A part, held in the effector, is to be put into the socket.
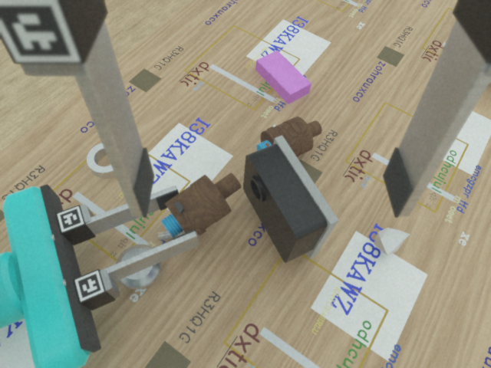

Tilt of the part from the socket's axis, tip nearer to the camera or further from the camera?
Nearer
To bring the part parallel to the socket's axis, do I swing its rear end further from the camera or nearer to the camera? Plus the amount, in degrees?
Nearer, 4 degrees
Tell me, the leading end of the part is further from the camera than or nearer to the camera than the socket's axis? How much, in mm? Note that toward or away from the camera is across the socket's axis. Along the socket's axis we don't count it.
Can't tell exactly from this view: probably between 1.0 mm further and 13.0 mm further. I'd look again from closer, or from another side.
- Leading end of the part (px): (236, 180)
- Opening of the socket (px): (255, 189)
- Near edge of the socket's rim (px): (258, 188)
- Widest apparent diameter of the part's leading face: 18 px
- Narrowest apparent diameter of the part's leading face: 3 px
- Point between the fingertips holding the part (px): (187, 215)
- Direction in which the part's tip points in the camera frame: [0.80, -0.57, 0.18]
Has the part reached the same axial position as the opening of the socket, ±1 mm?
No
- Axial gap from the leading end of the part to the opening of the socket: 8.9 mm
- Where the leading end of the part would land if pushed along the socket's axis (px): (246, 175)
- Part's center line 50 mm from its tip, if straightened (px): (175, 205)
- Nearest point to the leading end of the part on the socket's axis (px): (244, 194)
